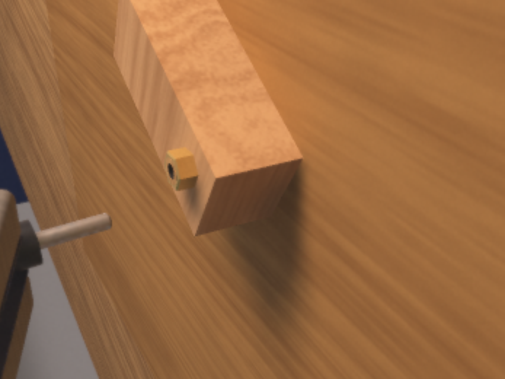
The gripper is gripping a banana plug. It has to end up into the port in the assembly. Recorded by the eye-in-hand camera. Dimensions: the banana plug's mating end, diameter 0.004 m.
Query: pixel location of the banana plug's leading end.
[110, 220]
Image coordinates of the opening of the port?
[171, 171]
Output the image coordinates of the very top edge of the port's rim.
[169, 163]
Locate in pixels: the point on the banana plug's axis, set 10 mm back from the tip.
[69, 232]
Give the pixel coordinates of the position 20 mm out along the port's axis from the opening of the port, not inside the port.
[95, 188]
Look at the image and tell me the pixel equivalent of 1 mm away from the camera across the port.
1.3
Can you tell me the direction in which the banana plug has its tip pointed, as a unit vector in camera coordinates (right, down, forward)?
[0.86, -0.31, 0.40]
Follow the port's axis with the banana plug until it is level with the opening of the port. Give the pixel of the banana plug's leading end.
[188, 201]
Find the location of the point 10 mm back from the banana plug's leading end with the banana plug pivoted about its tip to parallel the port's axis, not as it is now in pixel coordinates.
[68, 230]
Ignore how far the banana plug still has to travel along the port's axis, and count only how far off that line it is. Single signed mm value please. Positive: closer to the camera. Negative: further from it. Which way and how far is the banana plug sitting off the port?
7.4
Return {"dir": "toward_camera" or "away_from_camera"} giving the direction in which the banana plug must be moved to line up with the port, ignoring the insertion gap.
{"dir": "away_from_camera"}
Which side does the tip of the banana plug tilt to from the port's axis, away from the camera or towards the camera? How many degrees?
3° away
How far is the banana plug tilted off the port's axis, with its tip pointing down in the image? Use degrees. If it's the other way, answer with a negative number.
-2
